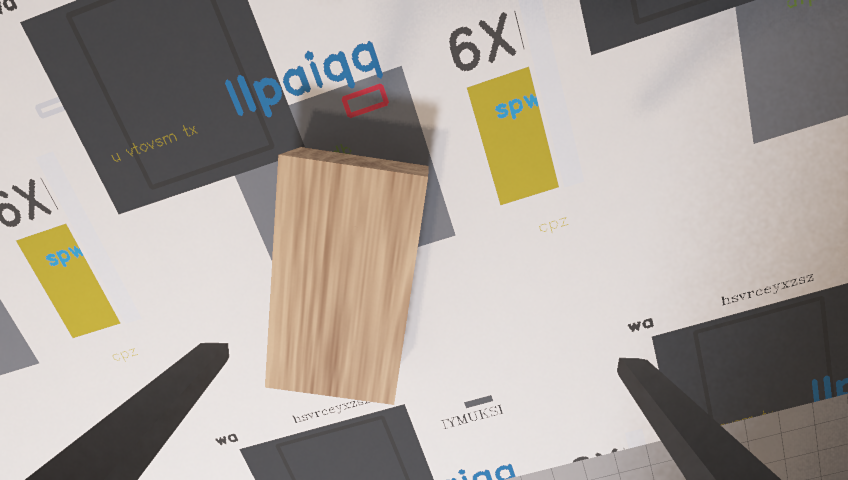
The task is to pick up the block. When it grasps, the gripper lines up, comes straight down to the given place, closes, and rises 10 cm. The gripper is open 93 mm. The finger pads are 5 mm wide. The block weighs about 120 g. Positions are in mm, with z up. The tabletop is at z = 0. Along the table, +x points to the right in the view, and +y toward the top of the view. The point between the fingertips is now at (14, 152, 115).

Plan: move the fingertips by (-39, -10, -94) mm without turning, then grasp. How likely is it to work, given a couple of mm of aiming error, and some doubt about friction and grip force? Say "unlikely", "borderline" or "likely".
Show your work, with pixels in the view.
Open fingertips: (230, 262) and (443, 270)
Their height above the table: 22 mm
Way in: clear.
The fingers overlap it by 11 mm from their tips.
Width at the pads: 58 mm
Once gripped, the pads press on it about 5° from head-on.
Weight: about 120 g
Center of mass: (347, 275), 6 mm horizontally from the middle of where it's gripped
The pads can hold that.
Answer: likely

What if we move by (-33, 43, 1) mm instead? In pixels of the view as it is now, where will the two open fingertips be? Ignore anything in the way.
(50, 169) and (486, 184)

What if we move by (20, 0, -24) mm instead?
(331, 308) and (655, 320)

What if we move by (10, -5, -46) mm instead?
(317, 296) and (595, 306)

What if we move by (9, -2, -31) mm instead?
(300, 304) and (608, 316)

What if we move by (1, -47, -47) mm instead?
(299, 400) and (556, 409)

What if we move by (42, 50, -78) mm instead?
(415, 123) and (669, 131)

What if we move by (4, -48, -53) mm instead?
(311, 394) and (559, 403)
